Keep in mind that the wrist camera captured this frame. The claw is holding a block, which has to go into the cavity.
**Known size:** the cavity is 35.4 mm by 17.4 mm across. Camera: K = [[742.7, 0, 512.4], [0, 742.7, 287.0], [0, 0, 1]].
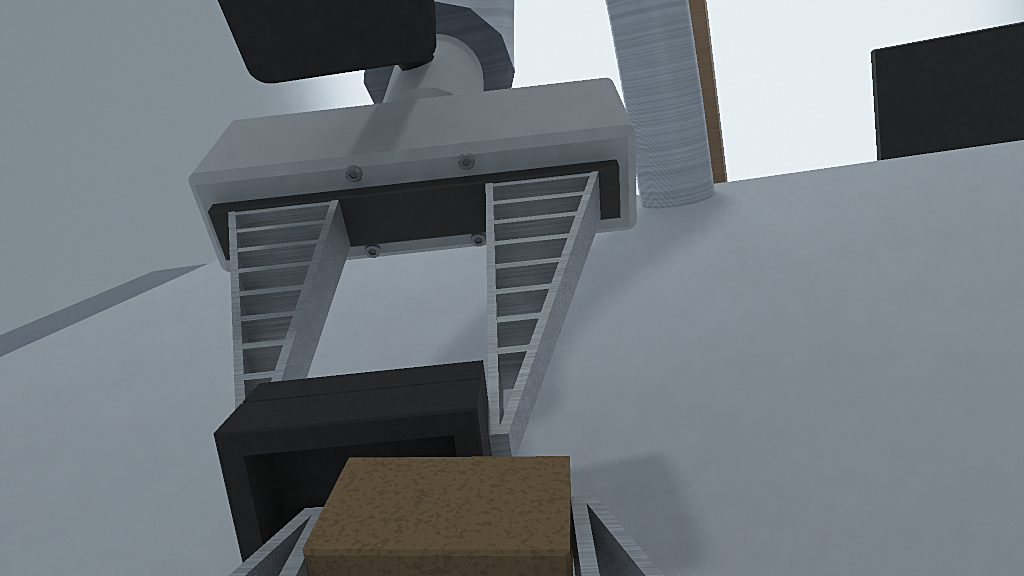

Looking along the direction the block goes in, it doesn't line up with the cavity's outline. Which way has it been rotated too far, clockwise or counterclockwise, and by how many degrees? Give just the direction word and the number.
clockwise 3
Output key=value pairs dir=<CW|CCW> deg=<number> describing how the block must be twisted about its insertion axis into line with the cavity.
dir=CCW deg=3
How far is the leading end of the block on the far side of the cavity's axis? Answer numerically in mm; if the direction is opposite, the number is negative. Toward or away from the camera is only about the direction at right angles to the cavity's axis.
-8
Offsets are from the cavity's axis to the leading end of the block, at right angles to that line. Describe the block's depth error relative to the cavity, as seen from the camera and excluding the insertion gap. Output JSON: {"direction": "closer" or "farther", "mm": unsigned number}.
{"direction": "closer", "mm": 8}
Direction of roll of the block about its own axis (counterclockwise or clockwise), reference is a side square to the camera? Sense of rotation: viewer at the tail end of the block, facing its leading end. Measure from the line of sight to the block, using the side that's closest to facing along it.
Counterclockwise
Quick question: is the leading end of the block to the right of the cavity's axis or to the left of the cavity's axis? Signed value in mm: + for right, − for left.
17
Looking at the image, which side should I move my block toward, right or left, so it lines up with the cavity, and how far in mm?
Left, 17 mm
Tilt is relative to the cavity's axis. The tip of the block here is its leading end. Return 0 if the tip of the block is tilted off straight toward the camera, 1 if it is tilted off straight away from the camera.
0
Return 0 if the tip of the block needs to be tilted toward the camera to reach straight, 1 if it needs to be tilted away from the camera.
1
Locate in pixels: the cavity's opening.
(356, 492)
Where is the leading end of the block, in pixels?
(462, 499)
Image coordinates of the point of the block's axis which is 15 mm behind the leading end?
(447, 564)
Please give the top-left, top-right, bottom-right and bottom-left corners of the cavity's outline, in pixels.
(243, 456), (453, 435), (467, 528), (263, 547)
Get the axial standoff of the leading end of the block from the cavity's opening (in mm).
8 mm
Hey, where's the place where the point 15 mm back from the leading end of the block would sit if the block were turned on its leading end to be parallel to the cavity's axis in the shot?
(454, 556)
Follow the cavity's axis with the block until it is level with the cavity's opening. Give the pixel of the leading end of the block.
(465, 473)
